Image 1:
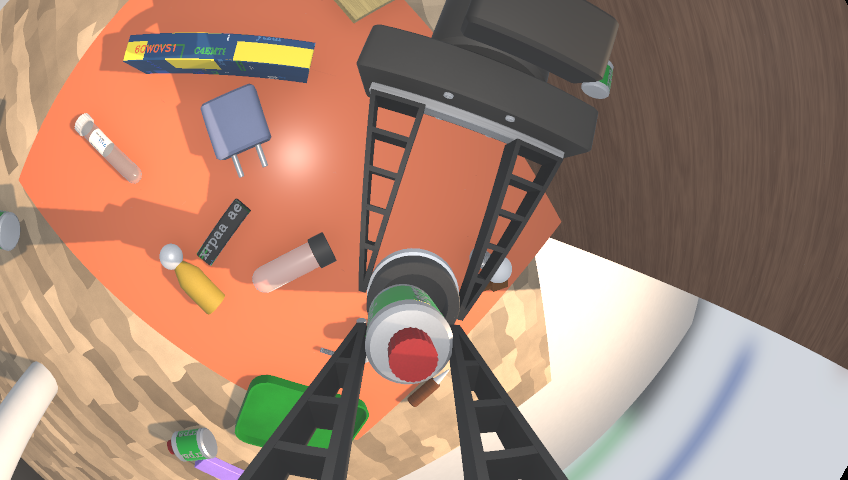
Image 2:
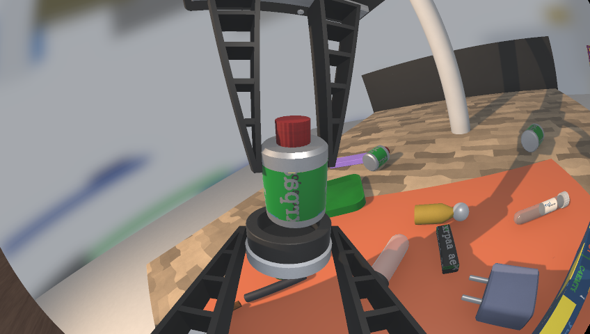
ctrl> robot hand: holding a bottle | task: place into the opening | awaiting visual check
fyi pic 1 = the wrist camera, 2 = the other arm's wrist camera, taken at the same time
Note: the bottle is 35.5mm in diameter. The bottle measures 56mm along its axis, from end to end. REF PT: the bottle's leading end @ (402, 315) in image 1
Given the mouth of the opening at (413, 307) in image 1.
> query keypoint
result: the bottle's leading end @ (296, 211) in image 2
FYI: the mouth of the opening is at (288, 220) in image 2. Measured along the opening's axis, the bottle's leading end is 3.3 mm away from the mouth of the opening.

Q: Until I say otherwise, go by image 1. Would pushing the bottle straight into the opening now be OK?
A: No. Tilt the bottle's back end 6° to the left and 10° away from the viewer, pivoting on its leading end. Shift the bottle 0.6 cm to the right and 0.4 cm toward the viewer. Then push it straight in.
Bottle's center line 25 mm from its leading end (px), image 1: (406, 331)
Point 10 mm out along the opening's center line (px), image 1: (413, 315)
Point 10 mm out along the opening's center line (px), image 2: (288, 204)
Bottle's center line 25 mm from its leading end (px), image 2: (294, 174)
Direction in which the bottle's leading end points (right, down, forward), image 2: [0.04, 0.91, 0.41]
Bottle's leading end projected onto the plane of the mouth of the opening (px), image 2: (295, 216)
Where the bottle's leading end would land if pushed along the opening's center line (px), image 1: (402, 313)
